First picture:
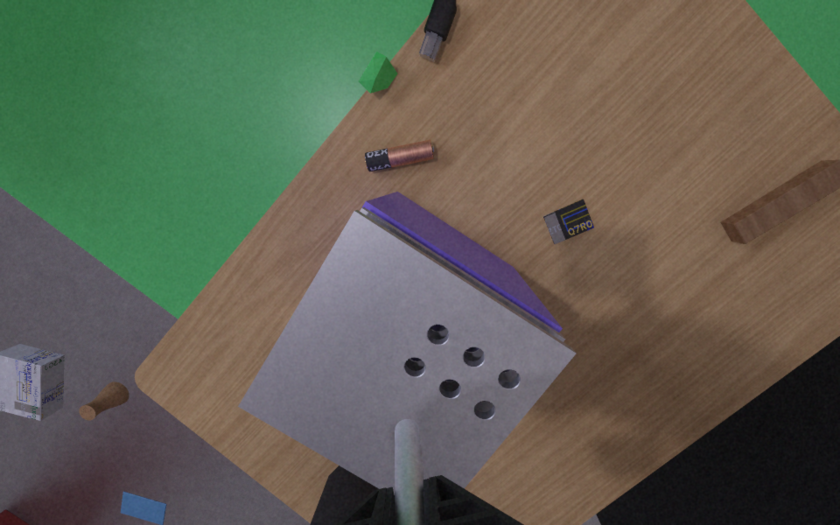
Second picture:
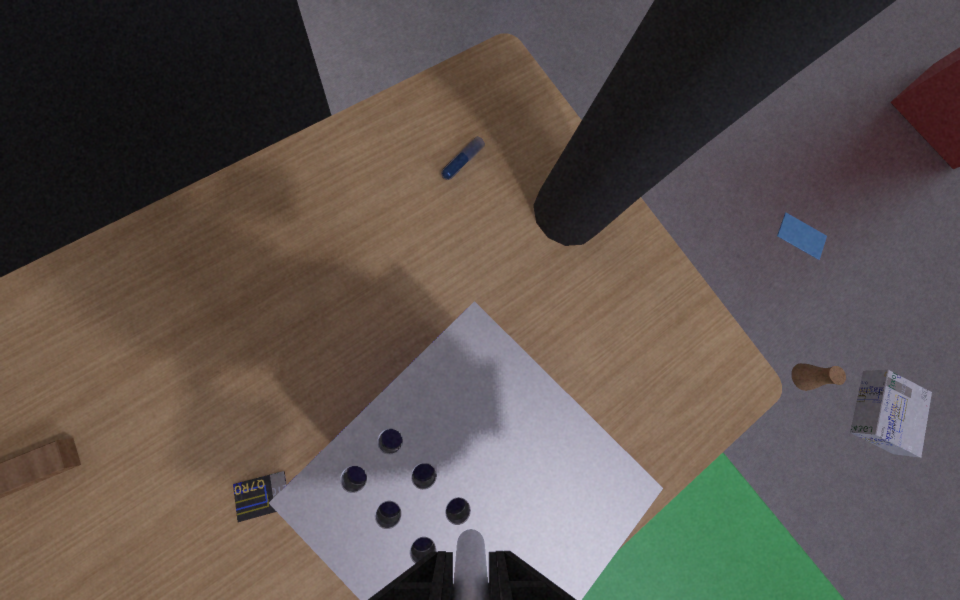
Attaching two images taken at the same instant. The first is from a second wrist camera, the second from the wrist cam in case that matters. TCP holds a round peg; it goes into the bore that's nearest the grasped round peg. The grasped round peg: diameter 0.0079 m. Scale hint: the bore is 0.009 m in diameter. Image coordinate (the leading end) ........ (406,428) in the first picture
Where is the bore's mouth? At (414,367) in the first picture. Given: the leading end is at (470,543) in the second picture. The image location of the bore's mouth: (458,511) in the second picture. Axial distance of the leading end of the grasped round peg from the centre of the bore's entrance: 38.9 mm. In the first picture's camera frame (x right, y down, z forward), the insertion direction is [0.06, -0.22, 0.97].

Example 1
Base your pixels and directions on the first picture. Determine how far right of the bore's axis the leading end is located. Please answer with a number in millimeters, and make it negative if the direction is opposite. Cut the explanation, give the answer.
0.3
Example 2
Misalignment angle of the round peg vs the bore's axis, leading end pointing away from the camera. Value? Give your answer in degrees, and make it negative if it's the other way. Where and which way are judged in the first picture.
3
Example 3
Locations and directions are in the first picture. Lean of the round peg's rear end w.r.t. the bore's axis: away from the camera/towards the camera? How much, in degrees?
towards, 3°
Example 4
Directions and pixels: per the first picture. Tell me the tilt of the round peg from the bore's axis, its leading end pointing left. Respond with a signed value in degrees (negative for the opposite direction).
7
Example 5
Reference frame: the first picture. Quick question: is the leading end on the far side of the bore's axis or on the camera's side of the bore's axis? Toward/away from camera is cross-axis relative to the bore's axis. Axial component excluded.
far side
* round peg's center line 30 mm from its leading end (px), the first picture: (410,504)
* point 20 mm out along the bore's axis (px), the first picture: (410,393)
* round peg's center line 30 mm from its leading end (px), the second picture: (470,592)
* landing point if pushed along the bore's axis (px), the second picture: (457,508)
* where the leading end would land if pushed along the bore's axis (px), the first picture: (415,369)
